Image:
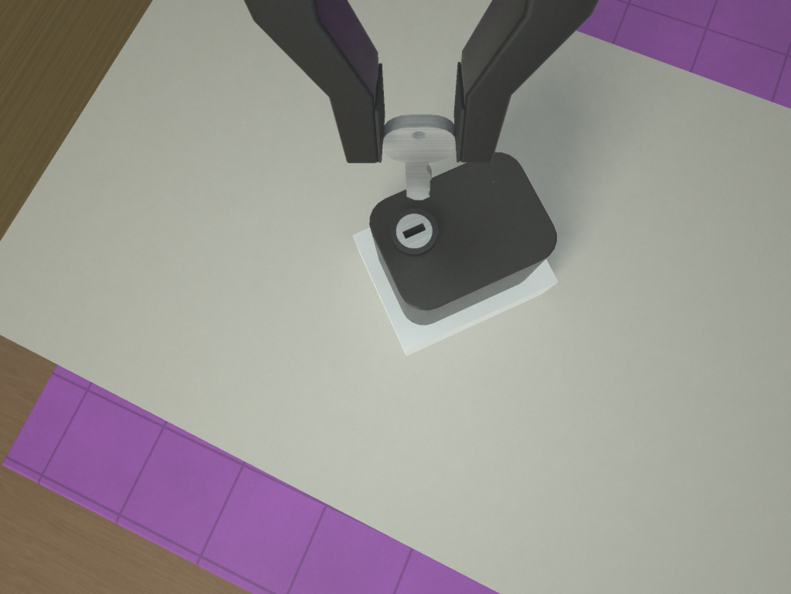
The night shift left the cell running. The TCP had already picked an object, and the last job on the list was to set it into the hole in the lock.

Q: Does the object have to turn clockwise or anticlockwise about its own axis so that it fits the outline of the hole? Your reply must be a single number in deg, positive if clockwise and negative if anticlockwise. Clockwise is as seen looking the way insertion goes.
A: -25

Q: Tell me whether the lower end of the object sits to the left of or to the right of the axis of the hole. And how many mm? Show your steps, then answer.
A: Tip at (418, 196), hole at (414, 230)
Gap along the axis ≈ 18.4 mm
Pushed straight in, it lands at (418, 214)
Its miss has a component of 3.9 px to the right
Scale that way ≈ 2.5 px/mm
Offset = 3.9 / 2.5 = 1.6 mm
Final answer: Right, 1.6 mm

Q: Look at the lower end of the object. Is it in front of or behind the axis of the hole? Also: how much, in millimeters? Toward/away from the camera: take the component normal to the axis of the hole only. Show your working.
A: Tip at (418, 196), hole at (414, 230)
Gap along the axis ≈ 18.4 mm
Pushed straight in, it lands at (418, 214)
Its miss has a component of 16.3 px away from the viewer
Scale that way ≈ 2.38 px/mm
Offset = 16.3 / 2.38 = 6.8 mm
Final answer: Behind, 6.8 mm

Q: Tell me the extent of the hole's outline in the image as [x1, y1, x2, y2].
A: [402, 222, 426, 239]

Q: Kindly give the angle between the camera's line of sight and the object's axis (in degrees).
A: 23°

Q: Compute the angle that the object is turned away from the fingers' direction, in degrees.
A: 24°

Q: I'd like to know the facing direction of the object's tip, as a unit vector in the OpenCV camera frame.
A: [0.04, 0.19, 0.98]

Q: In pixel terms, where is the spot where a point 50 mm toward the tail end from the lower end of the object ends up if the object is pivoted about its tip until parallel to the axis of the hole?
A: (420, 120)
